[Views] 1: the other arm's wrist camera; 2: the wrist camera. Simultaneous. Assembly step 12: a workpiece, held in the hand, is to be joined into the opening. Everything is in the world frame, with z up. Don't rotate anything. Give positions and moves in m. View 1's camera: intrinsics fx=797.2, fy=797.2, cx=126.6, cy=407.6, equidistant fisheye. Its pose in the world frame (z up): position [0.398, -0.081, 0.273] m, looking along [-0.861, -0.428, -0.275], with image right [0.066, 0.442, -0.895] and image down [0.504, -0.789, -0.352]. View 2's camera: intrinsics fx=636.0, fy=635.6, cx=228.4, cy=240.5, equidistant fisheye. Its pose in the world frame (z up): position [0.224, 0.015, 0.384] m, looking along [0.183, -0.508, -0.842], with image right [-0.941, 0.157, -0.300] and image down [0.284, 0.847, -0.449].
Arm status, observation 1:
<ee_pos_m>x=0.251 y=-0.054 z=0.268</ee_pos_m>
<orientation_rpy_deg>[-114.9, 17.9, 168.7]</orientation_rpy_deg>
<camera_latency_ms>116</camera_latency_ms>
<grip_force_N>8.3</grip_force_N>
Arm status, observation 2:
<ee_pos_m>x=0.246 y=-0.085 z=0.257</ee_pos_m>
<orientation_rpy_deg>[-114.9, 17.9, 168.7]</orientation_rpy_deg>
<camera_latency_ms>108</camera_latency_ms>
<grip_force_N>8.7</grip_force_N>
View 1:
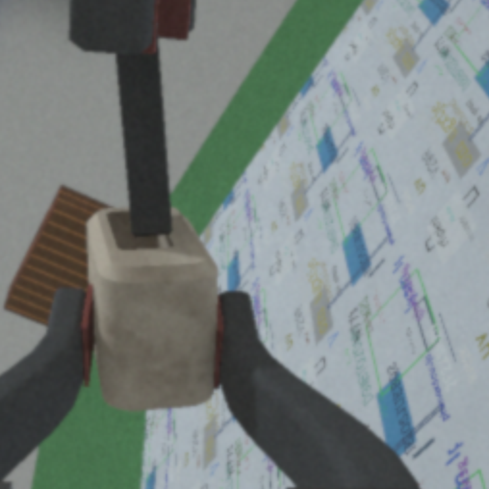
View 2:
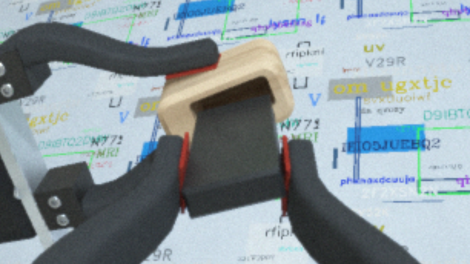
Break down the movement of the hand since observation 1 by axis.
x=-0.005 y=-0.031 z=-0.011
